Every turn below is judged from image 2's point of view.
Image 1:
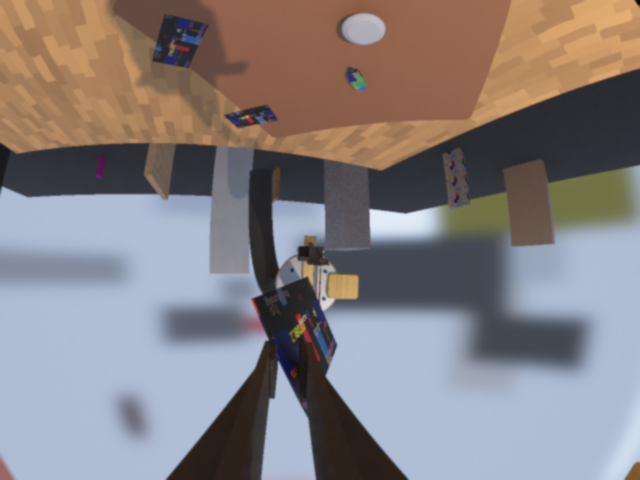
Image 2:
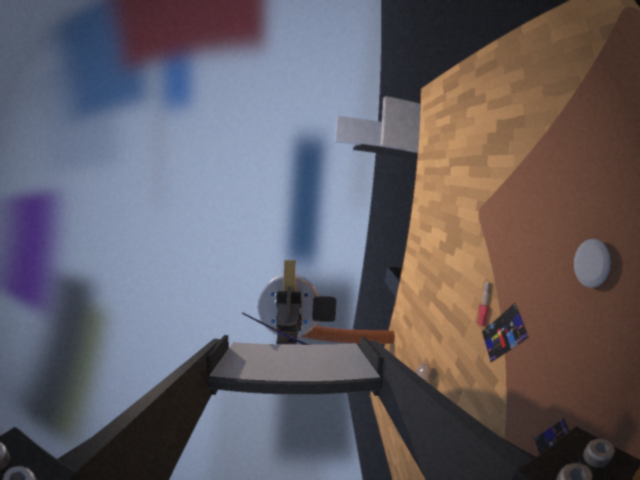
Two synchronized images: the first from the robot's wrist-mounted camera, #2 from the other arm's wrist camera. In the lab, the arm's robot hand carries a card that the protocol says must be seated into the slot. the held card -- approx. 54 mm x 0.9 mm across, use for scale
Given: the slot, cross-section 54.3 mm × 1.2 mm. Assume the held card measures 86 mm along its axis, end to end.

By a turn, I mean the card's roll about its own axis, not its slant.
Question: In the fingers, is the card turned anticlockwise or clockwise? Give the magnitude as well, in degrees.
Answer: 26 degrees clockwise
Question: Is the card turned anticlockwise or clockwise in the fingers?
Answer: Clockwise
